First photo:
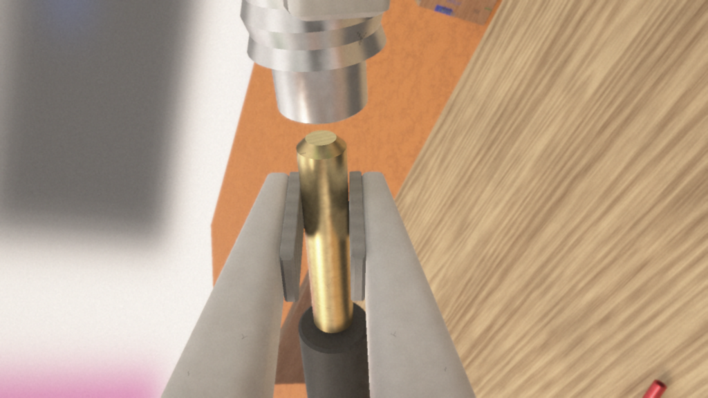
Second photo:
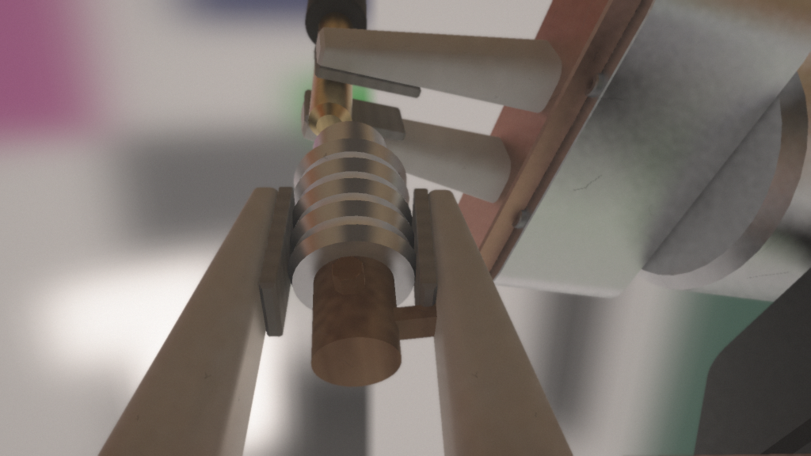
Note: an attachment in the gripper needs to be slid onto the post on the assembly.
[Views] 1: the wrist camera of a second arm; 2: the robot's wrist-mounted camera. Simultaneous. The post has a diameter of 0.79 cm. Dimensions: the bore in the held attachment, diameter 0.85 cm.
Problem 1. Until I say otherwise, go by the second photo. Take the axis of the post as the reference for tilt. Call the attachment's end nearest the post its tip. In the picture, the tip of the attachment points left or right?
left
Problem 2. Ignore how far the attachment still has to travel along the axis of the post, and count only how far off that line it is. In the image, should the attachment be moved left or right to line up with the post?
Left
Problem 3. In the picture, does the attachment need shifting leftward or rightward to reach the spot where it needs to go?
It needs shifting leftward.
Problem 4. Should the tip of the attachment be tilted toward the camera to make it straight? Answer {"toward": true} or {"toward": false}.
{"toward": false}
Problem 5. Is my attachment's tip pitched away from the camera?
No.
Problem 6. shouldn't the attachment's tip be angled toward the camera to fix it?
no
